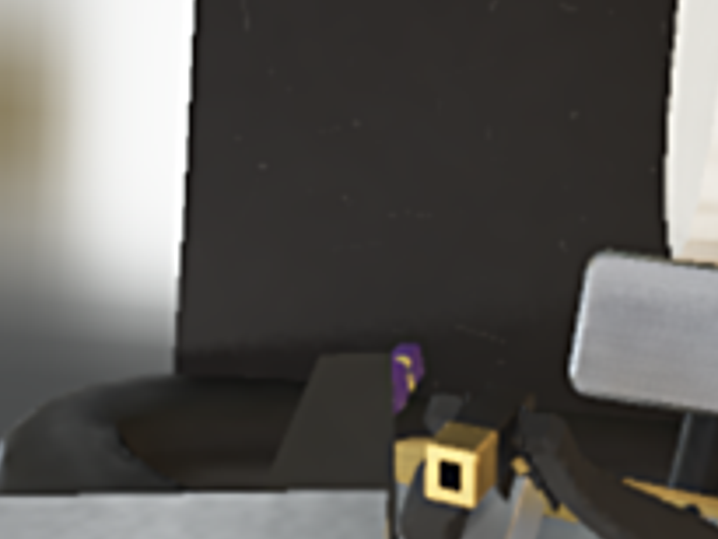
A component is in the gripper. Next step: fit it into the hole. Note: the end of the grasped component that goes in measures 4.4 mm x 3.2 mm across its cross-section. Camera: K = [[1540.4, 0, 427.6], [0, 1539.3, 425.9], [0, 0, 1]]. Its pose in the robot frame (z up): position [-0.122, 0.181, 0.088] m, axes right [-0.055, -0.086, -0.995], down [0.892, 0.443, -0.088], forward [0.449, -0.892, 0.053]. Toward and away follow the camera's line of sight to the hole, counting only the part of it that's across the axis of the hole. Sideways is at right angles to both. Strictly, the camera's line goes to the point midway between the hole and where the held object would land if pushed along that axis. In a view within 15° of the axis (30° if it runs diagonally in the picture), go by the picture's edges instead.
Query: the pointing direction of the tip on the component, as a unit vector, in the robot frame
[-0.02, -0.97, -0.23]

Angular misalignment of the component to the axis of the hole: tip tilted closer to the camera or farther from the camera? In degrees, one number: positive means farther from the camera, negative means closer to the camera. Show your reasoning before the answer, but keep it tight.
If it were straight, the component would be seen about 33° from end-on
It's seen about 31° from end-on
Its back end leans 33 - 31 = 2° closer to the camera, so its tip points farther from the camera
Final answer: 2

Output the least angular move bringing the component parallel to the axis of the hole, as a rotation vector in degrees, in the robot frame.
[6, 0, 1]

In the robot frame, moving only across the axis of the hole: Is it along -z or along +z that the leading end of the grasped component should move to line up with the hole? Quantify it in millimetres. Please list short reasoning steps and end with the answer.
Move down in the image ≈ 15.5 mm, along [0.61, 0.26, -0.75]
Move farther from the camera ≈ 18.8 mm, along [0.79, -0.20, 0.58]
z: 15.5 × -0.75 + 18.8 × 0.58 = -0.7 mm
Final answer: -z, 0.7 mm

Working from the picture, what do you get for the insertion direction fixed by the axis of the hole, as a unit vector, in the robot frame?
[0.00, -0.94, -0.33]

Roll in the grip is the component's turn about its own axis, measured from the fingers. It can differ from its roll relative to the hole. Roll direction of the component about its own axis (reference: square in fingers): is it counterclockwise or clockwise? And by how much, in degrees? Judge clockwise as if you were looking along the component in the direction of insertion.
Unclear from this view: somewhere between 1° clockwise and 33° counterclockwise. A closer look or another angle would help.

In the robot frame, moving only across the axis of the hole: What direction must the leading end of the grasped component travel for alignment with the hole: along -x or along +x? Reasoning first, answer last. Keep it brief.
Move down in the image ≈ 15.5 mm, along [0.61, 0.26, -0.75]
Move farther from the camera ≈ 18.8 mm, along [0.79, -0.20, 0.58]
x: 15.5 × 0.61 + 18.8 × 0.79 = 24.3 mm
Final answer: +x

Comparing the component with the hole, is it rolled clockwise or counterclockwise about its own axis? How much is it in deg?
Hard to tell from this view: probably between 16° clockwise and 17° counterclockwise. A closer look or another angle would help.

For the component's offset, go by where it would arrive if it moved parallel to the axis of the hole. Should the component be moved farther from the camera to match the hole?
Yes

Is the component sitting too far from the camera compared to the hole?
No

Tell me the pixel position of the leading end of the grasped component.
(410,359)

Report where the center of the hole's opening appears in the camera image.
(450,475)

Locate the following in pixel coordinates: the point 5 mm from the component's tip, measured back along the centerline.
(398,375)

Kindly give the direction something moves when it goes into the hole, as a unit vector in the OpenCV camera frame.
[0.41, -0.39, 0.82]

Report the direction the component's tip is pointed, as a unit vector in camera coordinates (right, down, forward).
[0.32, -0.43, 0.85]

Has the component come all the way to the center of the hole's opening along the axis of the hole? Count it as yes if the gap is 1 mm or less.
No

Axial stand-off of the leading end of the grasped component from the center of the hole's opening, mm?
15.0 mm

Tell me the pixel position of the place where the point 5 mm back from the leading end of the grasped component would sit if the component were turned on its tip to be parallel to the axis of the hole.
(394,373)

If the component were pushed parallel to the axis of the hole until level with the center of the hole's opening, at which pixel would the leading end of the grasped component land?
(455,322)
